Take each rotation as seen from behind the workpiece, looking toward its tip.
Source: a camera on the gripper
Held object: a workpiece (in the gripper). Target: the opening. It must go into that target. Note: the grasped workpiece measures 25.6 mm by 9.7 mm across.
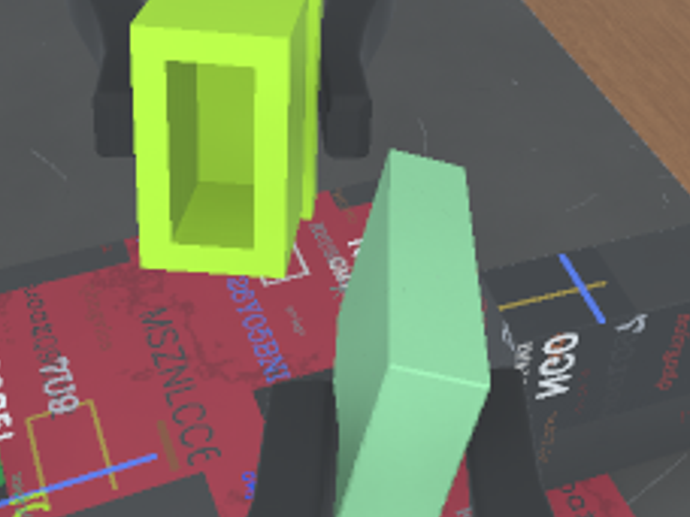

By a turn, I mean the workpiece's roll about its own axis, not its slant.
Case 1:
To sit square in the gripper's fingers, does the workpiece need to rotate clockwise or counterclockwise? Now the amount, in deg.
counterclockwise, 19°

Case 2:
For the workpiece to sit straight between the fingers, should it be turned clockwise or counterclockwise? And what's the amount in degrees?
counterclockwise, 19°

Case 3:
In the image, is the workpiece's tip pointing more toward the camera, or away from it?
away
